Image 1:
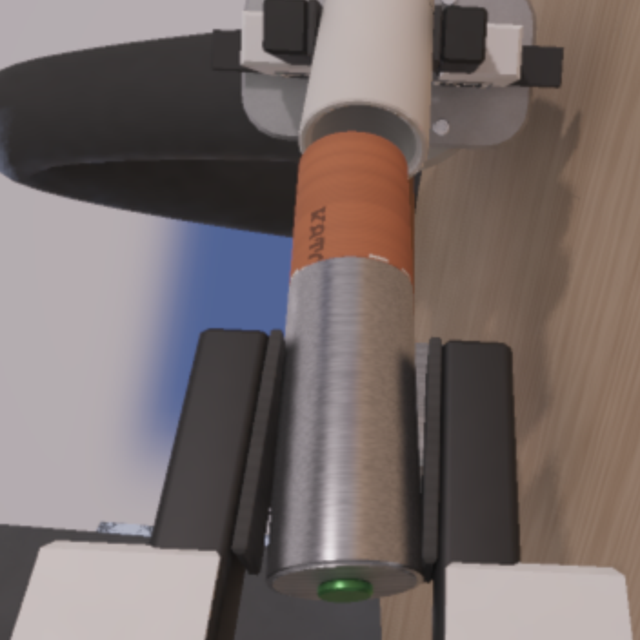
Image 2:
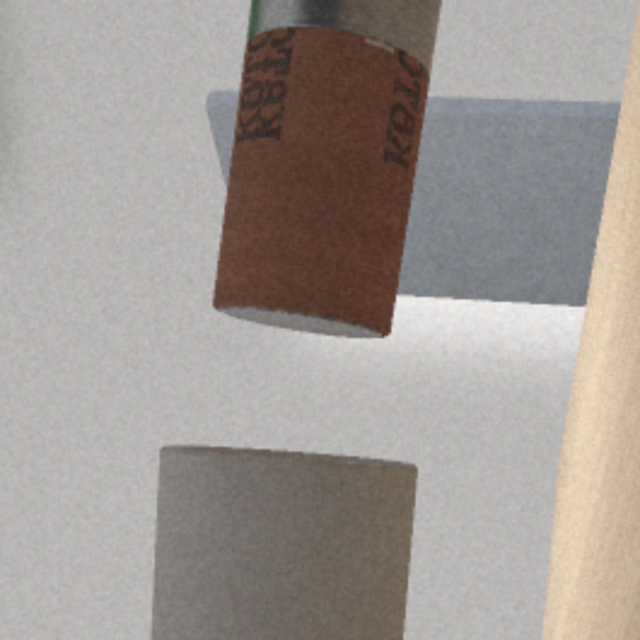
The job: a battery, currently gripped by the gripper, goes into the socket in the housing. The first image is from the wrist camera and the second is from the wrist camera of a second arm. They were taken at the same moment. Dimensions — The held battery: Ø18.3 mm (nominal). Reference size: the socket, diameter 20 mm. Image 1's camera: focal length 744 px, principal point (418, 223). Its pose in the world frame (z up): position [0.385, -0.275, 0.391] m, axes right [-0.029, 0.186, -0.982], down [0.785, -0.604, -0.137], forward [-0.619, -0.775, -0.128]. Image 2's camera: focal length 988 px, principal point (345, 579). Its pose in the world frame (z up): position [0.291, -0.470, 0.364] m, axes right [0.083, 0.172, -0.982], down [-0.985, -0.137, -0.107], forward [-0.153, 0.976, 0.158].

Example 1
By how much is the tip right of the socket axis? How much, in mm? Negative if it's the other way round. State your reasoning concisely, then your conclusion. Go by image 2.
Tip at (301, 324), socket at (290, 454)
Gap along the axis ≈ 13.0 mm
Pushed straight in, it lands at (292, 452)
Its miss has a component of 2.5 px right
Scale that way ≈ 10.02 px/mm
Offset = 2.5 / 10.02 = 0.2 mm
=> 0.2
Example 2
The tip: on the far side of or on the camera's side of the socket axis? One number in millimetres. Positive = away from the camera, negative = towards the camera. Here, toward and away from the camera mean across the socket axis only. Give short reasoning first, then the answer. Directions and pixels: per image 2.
Image 2: tip at (301, 324), socket at (290, 454)
Image 1: tip at (353, 168), socket at (363, 147)
Let g be the gap along the axis, d the offset away from image 2's camera, and s the offset to the right in image 2
s ≈ 0.2 mm
In image 2 it looks 13.3 mm out along the axis: 1.0 g + 0.03 d = 13.3
In image 1 it looks 3.7 mm out along the axis: 0.72 g - 0.68 d - 0.12 s = 3.7
Solving: g = 13.0 mm, d = 8.3 mm
=> 8.3
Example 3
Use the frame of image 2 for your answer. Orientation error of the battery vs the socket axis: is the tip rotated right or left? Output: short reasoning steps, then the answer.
Tip at (301, 324)
30 mm back along its center line: (345, 12)
If it were straight, that would be at (322, 8)
The difference has a component of 23.2 px right
At about 10.26 px/mm, that's 23.2 / 10.26 = 2.3 mm
Its rear end leans asin(2.3 / 30) = 4° that way, so its tip points left
=> Left
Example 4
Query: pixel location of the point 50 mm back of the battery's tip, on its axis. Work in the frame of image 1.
(348, 457)
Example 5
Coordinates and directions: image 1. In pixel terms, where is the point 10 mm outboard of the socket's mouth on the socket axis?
(359, 187)
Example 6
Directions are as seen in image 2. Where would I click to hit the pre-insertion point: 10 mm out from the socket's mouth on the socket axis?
(297, 348)
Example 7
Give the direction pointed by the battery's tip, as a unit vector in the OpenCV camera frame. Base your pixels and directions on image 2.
[-0.15, 0.98, 0.15]
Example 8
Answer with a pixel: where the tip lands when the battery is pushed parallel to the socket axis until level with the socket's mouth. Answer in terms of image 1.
(360, 115)
